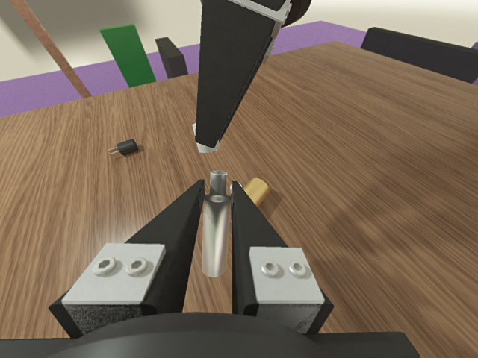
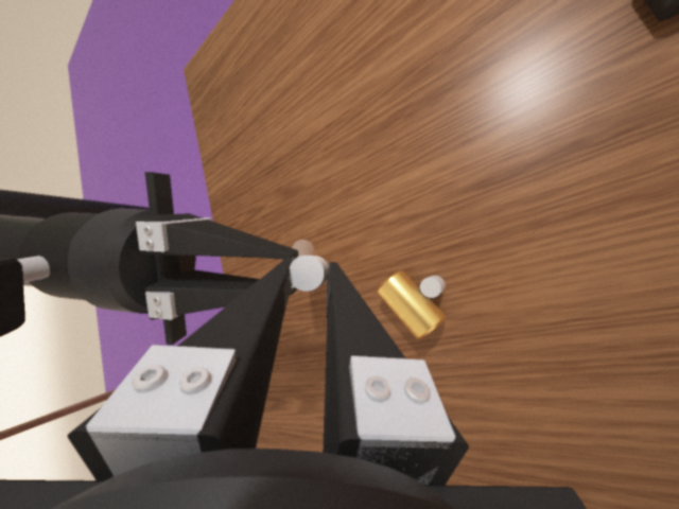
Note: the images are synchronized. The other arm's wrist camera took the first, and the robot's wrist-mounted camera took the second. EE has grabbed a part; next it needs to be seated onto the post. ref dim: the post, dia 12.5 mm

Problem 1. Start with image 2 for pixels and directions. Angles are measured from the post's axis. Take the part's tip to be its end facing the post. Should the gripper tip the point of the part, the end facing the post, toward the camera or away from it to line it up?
Toward the camera
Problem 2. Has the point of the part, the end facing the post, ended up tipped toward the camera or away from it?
Away from it
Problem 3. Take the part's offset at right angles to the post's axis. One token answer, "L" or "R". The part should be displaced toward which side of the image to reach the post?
L
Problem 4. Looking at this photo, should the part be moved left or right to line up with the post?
It should be moved left.
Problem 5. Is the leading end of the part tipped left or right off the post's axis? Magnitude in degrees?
right, 13°
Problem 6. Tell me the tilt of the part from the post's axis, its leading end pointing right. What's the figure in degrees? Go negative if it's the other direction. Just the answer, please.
13
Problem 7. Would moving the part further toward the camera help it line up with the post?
No
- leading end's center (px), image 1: (209, 149)
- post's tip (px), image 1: (219, 172)
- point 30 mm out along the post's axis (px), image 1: (221, 129)
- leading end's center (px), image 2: (314, 271)
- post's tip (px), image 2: (292, 278)
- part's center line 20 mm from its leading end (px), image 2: (306, 273)
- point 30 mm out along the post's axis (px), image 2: (284, 296)
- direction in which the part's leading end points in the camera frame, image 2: [0.10, 0.02, 0.99]
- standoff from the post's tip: 0.014 m
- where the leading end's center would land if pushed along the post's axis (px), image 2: (315, 264)
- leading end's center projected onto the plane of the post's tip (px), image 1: (208, 167)
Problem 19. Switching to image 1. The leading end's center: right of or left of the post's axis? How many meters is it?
left, 0.008 m
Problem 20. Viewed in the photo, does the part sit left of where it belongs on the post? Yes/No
Yes
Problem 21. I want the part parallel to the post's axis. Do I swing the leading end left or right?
left
